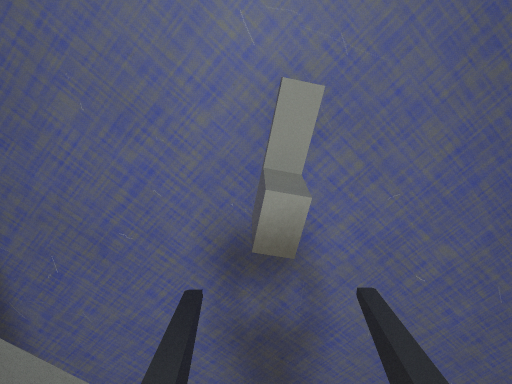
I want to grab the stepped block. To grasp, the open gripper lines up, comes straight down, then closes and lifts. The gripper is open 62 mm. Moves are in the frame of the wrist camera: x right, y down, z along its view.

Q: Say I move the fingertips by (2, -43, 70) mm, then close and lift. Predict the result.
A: It's held firmly, and lifts cleanly.
